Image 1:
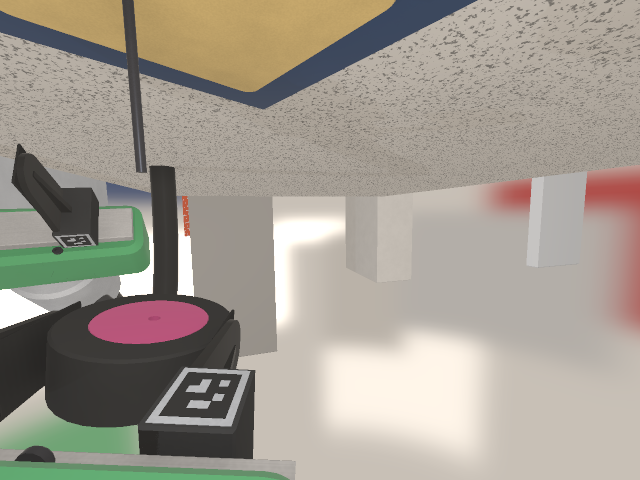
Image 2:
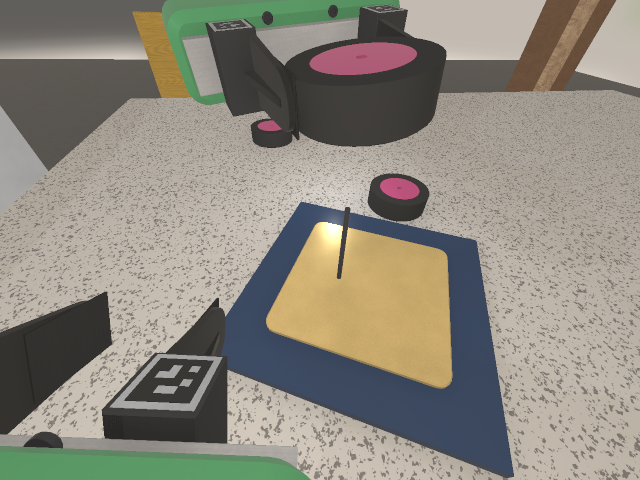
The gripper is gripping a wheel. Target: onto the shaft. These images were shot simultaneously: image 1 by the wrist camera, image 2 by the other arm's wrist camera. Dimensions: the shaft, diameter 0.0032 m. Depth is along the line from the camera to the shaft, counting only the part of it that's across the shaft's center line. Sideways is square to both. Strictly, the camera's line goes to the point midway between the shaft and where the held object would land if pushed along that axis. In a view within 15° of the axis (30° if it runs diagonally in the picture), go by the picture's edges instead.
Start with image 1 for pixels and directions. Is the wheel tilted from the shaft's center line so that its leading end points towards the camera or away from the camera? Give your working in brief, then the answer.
If it were straight, the wheel would be seen about 108° from end-on
It's seen about 113° from end-on
Its back end leans 113 - 108 = 5° away from the camera, so its leading end points towards the camera
So: towards
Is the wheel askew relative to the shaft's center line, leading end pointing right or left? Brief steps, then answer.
Leading end at (154, 318)
10 mm back along its center line: (152, 343)
If it were straight, that would be at (156, 344)
The difference has a component of 4.1 px left
At about 3.18 px/mm, that's 4.1 / 3.18 = 1.3 mm
Its back end leans asin(1.3 / 10) = 7° that way, so its leading end points right
So: right
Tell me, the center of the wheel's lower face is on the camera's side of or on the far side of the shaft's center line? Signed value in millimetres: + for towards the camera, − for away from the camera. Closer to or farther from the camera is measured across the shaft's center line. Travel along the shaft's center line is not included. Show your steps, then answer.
Image 1: leading end at (154, 318), shaft at (141, 172)
Image 2: leading end at (361, 112), shaft at (347, 208)
Let g be the gap along the axis, d the offset away from image 1's camera, and s the offset to the right in image 1
s ≈ 0.3 mm
In image 1 it looks 52.5 mm out along the axis: 0.99 g + 0.13 d = 52.5
In image 2 it looks 39.9 mm out along the axis: 0.8 g - 0.6 d + 0.03 s = 39.9
Solving: g = 52.6 mm, d = 3.6 mm
So: -3.6
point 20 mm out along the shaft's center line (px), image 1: (146, 231)
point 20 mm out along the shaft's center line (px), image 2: (351, 176)
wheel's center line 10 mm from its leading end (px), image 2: (361, 86)
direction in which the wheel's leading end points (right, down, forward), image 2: [0.11, 0.68, 0.72]
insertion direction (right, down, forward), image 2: [-0.03, 0.74, 0.67]
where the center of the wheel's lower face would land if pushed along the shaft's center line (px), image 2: (348, 212)
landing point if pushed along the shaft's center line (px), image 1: (142, 173)
